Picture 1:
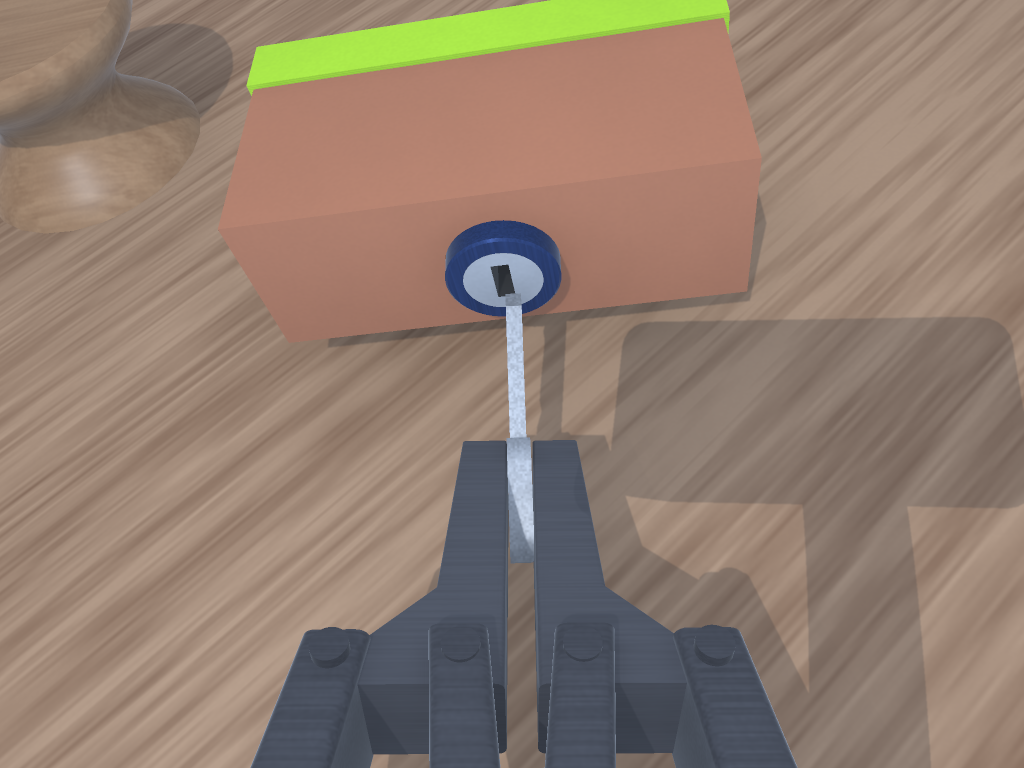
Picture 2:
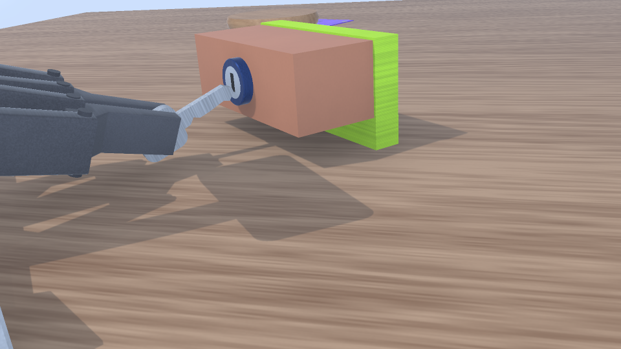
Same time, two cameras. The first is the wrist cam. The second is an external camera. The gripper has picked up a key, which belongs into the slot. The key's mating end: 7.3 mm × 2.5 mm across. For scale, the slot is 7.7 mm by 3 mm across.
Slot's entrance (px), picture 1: (503, 281)
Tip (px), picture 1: (513, 295)
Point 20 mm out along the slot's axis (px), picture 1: (504, 380)
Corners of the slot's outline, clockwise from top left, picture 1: (490, 266), (508, 264), (515, 295), (498, 297)
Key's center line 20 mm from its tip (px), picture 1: (517, 413)
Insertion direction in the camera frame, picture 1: [-0.01, -0.83, 0.56]
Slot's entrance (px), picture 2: (232, 82)
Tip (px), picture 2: (231, 89)
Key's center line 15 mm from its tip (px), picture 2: (200, 108)
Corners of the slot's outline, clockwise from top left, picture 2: (229, 72), (233, 73), (235, 92), (232, 91)
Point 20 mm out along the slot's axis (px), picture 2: (186, 91)
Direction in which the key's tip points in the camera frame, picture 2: [0.77, -0.55, 0.31]
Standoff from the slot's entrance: 2 mm
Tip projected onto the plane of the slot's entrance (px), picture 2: (234, 88)
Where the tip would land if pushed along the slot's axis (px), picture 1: (513, 288)
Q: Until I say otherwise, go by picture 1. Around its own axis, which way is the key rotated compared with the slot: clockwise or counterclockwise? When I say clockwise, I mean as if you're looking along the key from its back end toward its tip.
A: Clockwise
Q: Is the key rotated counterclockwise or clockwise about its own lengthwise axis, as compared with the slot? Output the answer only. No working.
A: Clockwise
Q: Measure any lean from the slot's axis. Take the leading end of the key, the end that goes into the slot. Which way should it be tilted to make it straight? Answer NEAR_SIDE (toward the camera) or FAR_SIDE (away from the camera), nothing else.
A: FAR_SIDE
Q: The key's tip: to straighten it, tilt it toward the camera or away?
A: Away, by 20.9°.
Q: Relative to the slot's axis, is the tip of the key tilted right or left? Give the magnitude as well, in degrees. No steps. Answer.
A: 0.9° left
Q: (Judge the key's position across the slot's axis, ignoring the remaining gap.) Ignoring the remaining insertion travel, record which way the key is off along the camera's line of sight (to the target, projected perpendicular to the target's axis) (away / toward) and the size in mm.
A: Away, 2 mm
